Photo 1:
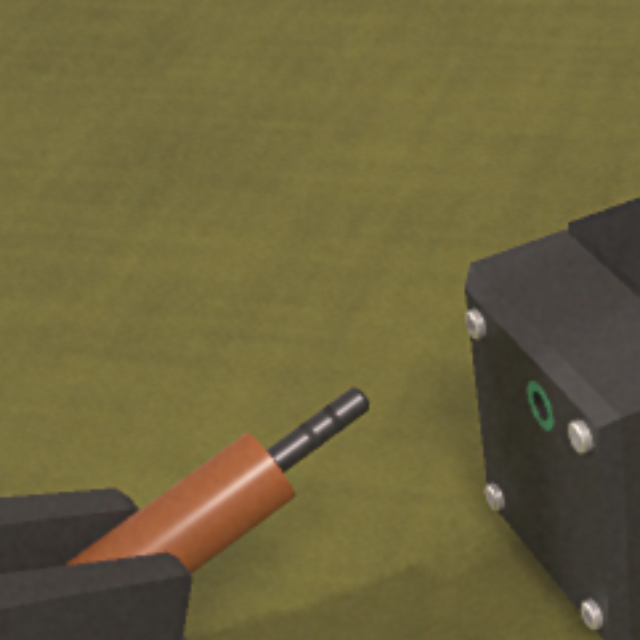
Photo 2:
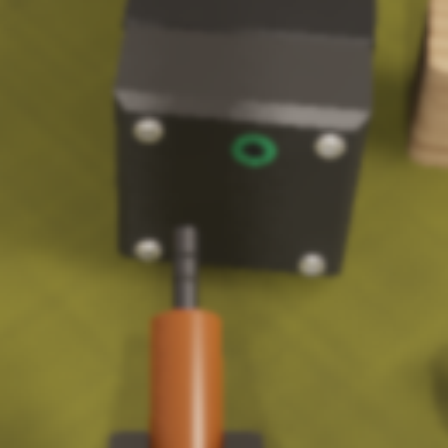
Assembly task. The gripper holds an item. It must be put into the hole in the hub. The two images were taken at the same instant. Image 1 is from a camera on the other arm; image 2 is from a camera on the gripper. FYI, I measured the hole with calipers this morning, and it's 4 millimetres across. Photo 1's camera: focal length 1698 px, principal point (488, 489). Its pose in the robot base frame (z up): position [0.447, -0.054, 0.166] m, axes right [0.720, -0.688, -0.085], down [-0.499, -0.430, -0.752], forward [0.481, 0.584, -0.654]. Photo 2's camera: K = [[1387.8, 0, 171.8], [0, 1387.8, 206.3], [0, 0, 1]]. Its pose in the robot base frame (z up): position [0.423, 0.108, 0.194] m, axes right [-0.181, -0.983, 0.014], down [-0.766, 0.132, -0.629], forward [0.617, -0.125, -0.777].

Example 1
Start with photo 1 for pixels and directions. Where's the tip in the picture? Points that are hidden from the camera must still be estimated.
(363, 396)
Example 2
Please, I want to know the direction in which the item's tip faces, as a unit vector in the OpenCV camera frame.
[0.78, -0.60, 0.19]
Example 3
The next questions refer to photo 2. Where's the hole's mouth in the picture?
(253, 150)
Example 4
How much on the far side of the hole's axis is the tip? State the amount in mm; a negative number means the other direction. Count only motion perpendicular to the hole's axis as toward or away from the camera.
-4.0
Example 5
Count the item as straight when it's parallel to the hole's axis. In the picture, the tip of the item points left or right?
left
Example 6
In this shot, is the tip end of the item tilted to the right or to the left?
It's tilted to the left.
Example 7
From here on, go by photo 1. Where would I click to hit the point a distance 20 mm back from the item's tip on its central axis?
(231, 493)
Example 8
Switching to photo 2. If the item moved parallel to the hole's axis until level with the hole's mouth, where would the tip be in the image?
(197, 126)
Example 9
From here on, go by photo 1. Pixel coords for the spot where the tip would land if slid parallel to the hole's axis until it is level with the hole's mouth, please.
(505, 343)
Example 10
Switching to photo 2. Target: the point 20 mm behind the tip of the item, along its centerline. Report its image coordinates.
(185, 363)
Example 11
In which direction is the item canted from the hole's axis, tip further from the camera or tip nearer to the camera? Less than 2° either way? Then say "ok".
nearer
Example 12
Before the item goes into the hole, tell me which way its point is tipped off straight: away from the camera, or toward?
Toward
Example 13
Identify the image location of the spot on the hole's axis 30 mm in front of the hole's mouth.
(239, 311)
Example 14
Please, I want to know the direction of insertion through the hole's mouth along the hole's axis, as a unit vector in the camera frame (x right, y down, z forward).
[0.10, -0.77, 0.63]
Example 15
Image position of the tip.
(184, 228)
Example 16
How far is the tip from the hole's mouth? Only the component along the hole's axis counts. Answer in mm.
19.6 mm
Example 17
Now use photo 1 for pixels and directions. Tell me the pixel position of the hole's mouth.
(540, 405)
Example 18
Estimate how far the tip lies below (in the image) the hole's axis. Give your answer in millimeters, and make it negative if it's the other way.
-8.9
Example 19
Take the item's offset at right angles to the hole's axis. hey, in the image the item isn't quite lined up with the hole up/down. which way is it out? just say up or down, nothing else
up
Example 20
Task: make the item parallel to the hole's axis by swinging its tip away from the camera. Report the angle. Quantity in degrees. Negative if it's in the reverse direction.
5
